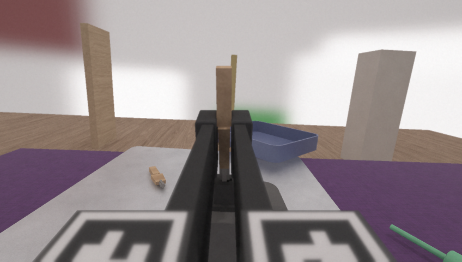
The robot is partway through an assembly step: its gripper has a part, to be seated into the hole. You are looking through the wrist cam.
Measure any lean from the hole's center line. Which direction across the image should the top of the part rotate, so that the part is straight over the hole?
Right

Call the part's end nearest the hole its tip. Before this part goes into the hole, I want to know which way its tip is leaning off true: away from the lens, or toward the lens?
Away from the lens

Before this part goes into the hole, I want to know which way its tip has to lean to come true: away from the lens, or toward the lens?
Toward the lens

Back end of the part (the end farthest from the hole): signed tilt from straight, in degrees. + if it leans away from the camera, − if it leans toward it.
-9°

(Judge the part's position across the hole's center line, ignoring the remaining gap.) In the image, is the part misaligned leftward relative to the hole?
Yes

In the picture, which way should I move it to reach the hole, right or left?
right

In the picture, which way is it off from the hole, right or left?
left
